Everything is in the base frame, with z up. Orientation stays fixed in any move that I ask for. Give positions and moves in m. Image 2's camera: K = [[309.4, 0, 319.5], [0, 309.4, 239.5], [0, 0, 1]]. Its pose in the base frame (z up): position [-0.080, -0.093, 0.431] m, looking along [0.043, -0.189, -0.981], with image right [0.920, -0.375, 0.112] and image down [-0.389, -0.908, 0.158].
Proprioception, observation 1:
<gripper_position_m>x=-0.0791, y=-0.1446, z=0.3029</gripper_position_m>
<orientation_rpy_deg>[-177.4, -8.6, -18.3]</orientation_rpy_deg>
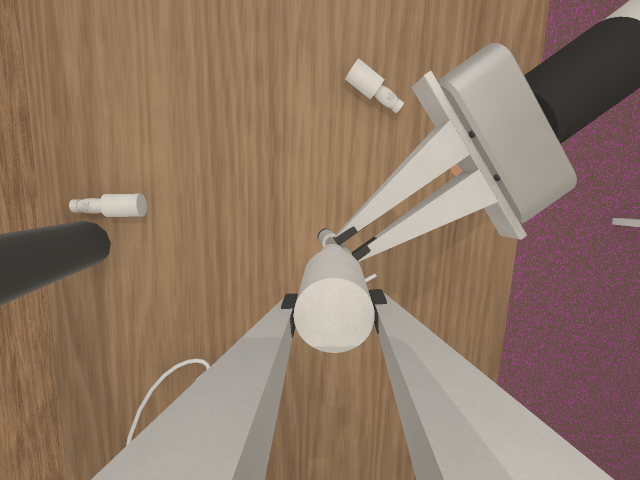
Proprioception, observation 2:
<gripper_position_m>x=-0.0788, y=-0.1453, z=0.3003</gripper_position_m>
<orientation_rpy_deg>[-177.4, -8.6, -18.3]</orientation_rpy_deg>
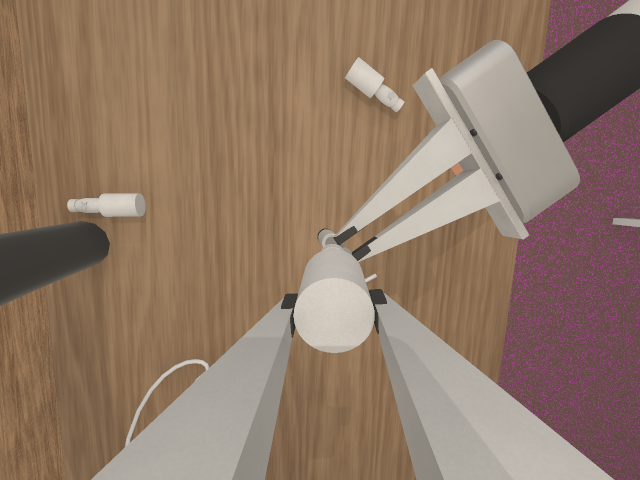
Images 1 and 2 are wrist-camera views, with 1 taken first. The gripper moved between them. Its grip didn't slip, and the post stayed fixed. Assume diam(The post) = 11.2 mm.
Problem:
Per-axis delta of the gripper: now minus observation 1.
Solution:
x=0.0003, y=-0.0007, z=-0.0026

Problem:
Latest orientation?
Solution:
[-177.4, -8.6, -18.3]
